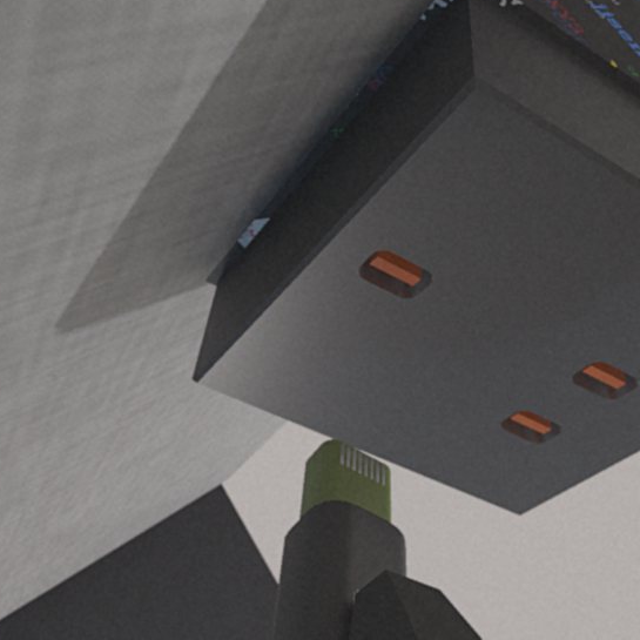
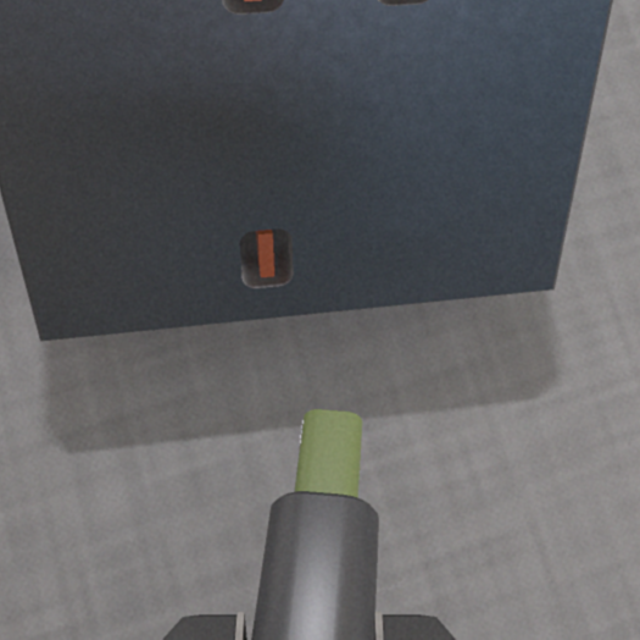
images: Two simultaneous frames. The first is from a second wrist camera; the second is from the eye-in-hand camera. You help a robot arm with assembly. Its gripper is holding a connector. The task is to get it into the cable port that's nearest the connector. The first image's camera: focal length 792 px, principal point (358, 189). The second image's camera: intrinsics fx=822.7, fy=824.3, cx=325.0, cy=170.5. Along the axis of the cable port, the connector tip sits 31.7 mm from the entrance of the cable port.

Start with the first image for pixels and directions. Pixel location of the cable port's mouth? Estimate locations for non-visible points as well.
(395, 275)
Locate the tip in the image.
(348, 467)
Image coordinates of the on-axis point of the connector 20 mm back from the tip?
(341, 608)
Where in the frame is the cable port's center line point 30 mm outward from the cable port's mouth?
(388, 445)
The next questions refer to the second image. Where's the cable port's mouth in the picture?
(266, 259)
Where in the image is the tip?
(332, 434)
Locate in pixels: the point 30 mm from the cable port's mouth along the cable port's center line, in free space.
(287, 414)
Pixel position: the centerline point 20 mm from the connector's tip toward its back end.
(317, 601)
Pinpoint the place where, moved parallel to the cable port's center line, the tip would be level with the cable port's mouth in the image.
(302, 268)
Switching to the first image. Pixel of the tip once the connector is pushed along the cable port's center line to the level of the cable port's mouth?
(363, 286)
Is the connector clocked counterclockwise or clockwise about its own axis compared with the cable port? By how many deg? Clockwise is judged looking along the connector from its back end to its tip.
0 degrees
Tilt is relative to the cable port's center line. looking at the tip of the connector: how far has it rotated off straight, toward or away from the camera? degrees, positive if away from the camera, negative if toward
+14°
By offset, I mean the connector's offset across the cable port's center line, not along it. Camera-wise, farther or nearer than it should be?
Farther
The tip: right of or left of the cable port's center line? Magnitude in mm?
Left, 5.1 mm
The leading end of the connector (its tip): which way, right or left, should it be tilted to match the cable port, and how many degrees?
Right, 2°
